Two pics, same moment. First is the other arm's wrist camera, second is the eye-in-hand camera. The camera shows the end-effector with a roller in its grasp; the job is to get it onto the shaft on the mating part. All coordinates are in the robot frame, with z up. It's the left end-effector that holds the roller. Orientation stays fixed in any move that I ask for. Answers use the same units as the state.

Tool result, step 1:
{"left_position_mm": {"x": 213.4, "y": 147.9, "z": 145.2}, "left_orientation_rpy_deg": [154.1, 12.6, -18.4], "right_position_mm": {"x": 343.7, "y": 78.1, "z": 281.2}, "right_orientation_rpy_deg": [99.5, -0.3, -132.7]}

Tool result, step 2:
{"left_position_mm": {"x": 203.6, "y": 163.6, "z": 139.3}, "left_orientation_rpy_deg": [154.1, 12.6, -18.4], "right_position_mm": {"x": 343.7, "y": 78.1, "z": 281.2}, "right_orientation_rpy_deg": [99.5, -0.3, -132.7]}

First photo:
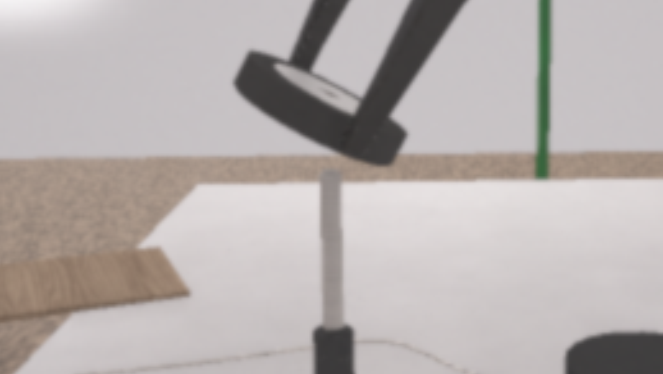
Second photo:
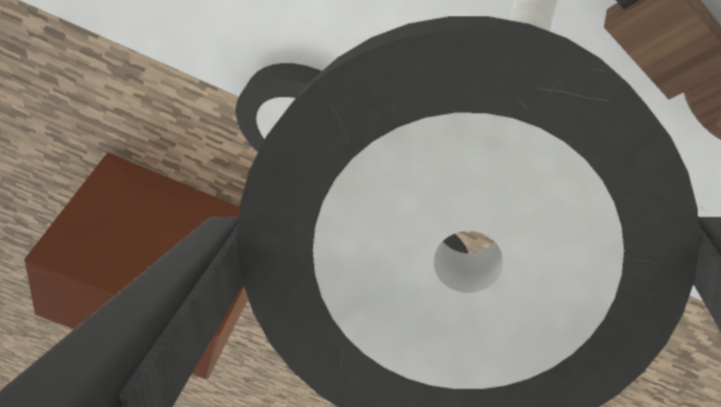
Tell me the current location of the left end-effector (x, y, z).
{"x": 203.6, "y": 163.6, "z": 139.3}
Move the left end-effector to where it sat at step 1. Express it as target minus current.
{"x": 9.8, "y": -15.7, "z": 5.9}
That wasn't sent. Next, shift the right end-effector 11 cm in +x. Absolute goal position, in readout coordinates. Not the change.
{"x": 453.7, "y": 78.1, "z": 281.2}
